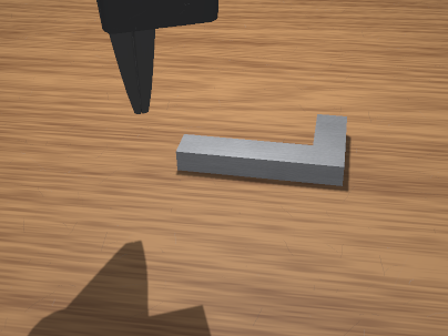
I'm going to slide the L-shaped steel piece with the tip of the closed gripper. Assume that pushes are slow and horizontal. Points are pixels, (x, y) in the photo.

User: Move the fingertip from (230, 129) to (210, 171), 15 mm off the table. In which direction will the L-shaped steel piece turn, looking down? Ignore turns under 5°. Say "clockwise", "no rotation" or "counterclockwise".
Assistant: counterclockwise

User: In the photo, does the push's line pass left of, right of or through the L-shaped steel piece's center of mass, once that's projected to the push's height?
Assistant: Left of it

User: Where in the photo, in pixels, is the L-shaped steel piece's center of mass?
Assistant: (280, 153)

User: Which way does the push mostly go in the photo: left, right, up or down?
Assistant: down
